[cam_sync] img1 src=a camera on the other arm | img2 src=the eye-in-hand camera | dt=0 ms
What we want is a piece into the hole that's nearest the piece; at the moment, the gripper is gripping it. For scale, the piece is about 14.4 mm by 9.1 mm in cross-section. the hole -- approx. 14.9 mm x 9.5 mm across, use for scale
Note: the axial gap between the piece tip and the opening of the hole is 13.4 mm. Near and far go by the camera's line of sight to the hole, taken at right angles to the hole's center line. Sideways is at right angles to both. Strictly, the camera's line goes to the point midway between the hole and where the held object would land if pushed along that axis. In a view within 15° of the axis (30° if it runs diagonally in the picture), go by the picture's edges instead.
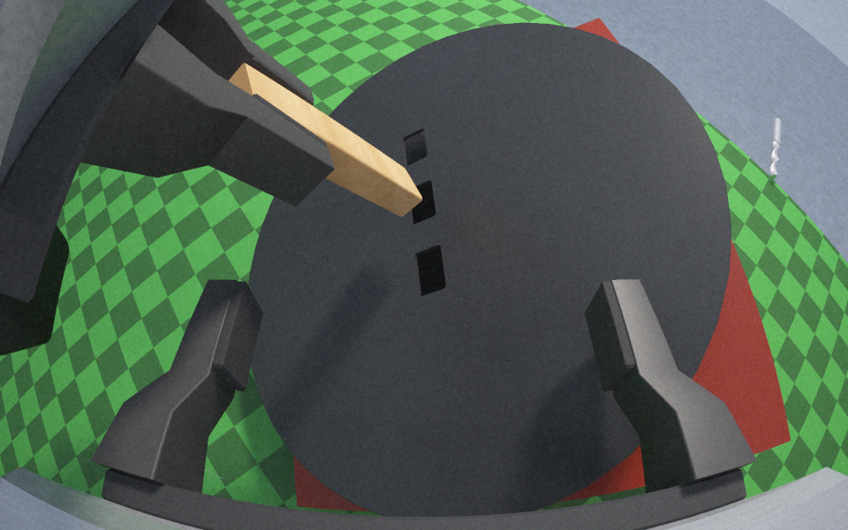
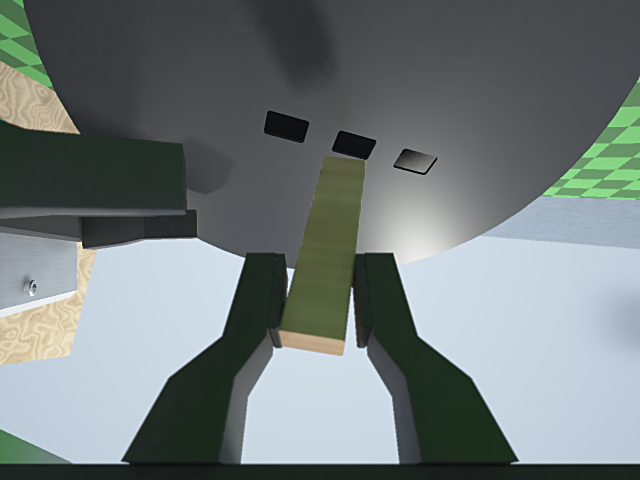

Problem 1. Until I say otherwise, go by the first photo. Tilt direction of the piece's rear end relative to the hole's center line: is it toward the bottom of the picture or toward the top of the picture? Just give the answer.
down
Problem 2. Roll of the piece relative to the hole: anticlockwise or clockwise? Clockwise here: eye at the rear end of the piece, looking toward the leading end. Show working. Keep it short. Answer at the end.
Across its leading end, its midline runs from (391, 200) to (413, 182)
Matched to the hole, that would run from (390, 197) to (414, 186)
So it's rolled about 17° anticlockwise
Answer: anticlockwise
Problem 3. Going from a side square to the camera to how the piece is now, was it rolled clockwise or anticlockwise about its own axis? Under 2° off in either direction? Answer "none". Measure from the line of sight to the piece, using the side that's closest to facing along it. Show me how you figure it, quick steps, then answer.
Across its leading end, its midline runs from (391, 200) to (413, 182)
Square to the camera, that would run from (394, 204) to (410, 179)
So it's rolled about 23° clockwise
Answer: clockwise
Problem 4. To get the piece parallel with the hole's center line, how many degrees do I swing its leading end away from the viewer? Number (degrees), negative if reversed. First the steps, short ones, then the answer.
If it were straight, the piece would be seen about 47° from end-on
It's seen about 40° from end-on
Its rear end leans 47 - 40 = 7° toward the viewer, so its leading end points away from the viewer
Answer: -7
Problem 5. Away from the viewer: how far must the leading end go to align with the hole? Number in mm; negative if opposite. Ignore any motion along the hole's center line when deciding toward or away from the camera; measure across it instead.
3.8
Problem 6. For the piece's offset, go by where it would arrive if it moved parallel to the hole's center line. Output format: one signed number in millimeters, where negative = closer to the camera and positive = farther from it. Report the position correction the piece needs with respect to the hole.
3.8
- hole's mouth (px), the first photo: (421, 201)
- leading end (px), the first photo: (402, 191)
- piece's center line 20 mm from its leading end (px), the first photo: (361, 167)
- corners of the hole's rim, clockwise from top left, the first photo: (407, 189), (431, 179), (436, 215), (411, 225)
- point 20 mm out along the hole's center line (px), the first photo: (386, 172)
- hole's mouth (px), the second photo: (353, 145)
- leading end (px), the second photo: (344, 169)
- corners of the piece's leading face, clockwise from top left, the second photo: (323, 155), (366, 160), (363, 181), (323, 177)
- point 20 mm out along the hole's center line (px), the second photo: (357, 183)
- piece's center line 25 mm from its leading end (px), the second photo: (334, 221)
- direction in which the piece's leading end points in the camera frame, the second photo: [0.16, -0.76, 0.63]
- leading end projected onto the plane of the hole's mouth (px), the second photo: (342, 145)
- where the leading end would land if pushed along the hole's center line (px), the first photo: (424, 210)
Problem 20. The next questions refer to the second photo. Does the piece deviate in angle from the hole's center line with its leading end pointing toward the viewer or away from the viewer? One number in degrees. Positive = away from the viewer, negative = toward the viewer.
4
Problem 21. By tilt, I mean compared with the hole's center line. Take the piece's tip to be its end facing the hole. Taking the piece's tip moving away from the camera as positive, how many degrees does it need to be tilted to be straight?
-4°
